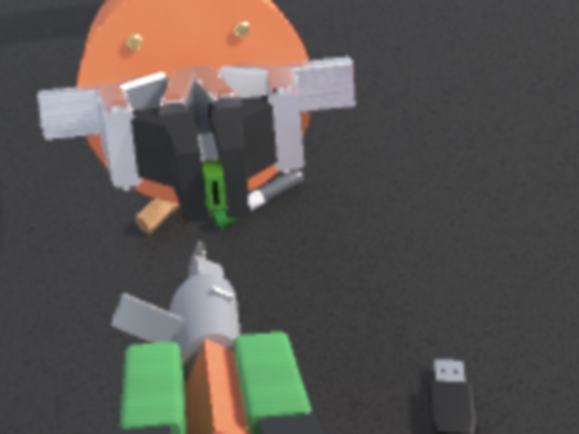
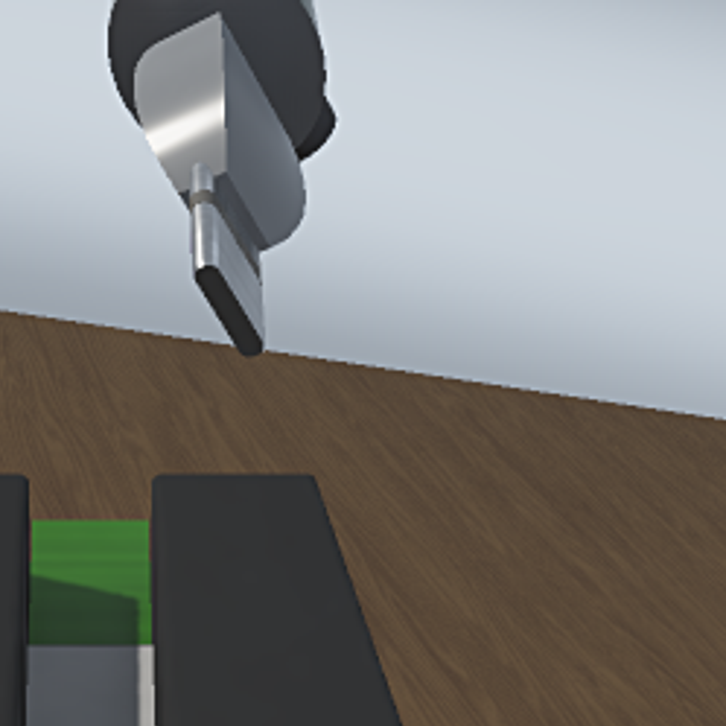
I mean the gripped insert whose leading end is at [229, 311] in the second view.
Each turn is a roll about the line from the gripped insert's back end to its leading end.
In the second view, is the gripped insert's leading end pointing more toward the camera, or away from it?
toward
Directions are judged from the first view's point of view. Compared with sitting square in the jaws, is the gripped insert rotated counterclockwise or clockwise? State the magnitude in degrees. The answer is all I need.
clockwise, 28.9°
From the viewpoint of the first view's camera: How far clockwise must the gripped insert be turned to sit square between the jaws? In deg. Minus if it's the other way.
-28.9
